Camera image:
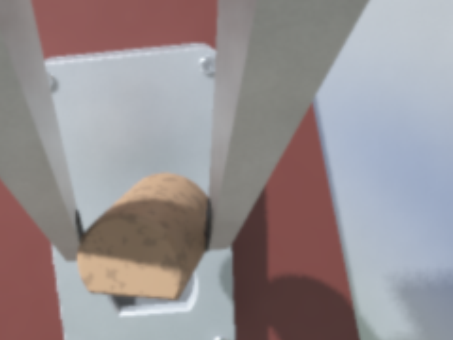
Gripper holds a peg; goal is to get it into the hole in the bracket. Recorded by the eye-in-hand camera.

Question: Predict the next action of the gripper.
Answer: Swing the peg's tail end 19° right and 4° away from the camera, pivoting on its leading end. Move the peg 0.0087 m left and 0.0394 m away from the camera. Then slide it straight in.
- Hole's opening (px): (152, 287)
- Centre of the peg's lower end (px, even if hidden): (169, 217)
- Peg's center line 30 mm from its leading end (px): (138, 255)
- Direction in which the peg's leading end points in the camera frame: [0.36, -0.28, 0.89]
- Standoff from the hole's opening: 0.0322 m
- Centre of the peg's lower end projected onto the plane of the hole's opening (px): (163, 183)
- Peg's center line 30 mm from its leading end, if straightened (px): (178, 261)
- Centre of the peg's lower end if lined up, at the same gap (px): (156, 335)
